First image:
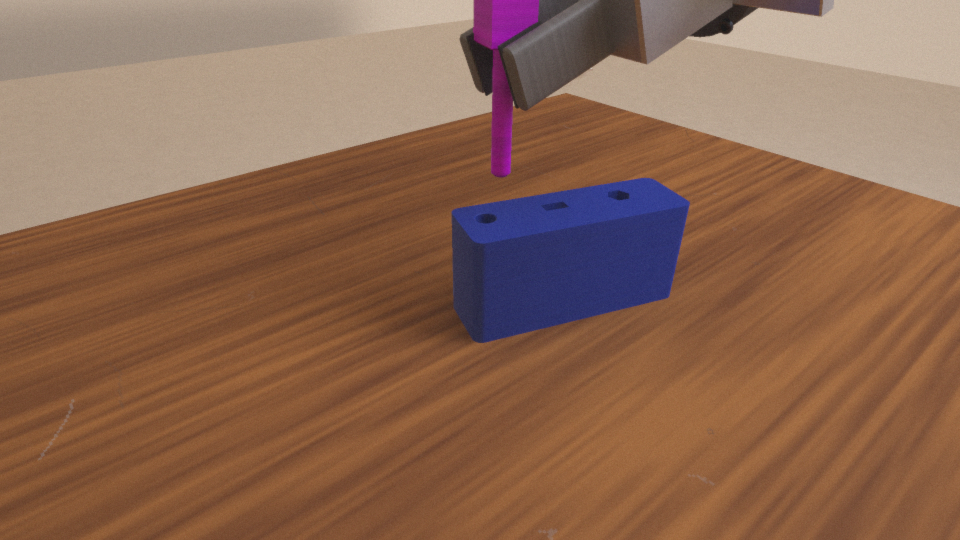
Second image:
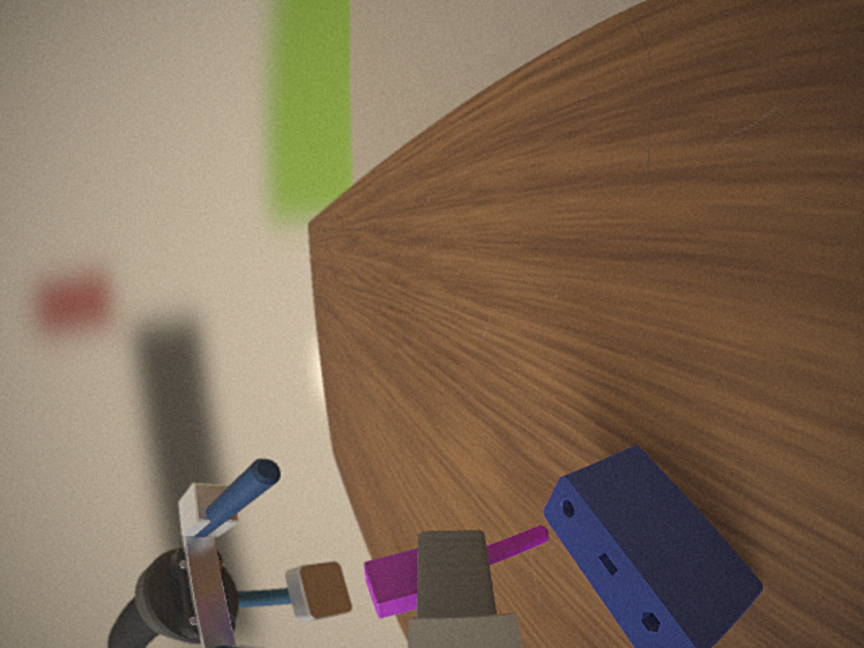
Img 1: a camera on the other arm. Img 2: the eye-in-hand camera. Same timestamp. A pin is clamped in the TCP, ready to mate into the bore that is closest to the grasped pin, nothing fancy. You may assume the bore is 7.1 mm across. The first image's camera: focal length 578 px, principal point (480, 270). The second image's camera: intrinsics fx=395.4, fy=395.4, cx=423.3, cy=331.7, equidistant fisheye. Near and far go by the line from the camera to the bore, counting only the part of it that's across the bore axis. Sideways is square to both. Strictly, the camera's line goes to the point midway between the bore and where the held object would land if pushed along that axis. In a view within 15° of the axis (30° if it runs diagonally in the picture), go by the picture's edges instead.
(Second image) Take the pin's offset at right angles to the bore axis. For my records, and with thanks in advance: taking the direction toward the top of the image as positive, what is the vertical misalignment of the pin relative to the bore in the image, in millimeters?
-4.6 mm
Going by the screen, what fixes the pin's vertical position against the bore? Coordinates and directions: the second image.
Bring it higher
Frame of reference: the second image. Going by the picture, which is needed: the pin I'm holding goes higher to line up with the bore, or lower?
higher
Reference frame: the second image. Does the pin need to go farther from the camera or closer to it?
Farther from the camera, by 3.4 mm.
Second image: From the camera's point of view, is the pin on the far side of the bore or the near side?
The near side
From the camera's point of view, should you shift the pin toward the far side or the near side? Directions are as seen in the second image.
The far side
